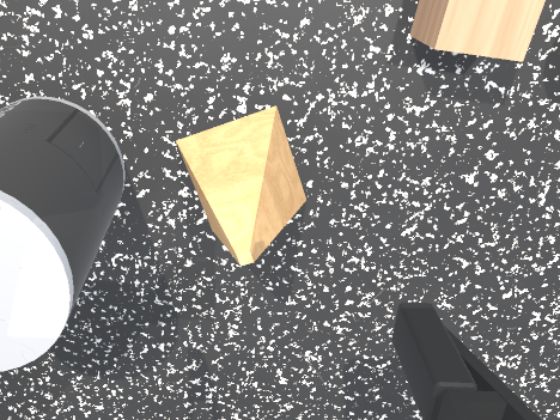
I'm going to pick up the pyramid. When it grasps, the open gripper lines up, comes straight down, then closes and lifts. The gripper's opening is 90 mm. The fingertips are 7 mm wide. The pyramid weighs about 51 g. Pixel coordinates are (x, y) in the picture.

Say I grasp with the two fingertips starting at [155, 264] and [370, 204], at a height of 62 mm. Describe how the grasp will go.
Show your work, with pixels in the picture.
Way in: clear.
The fingers overlap it by 27 mm from their tips.
Width at the pads: 18 mm
Once gripped, the pads press on it about 15° from head-on.
Weight: about 51 g
Center of mass: [243, 190], 6 mm horizontally from the middle of where it's gripped
The pads can hold that.
Answer: It's held firmly, and lifts cleanly.
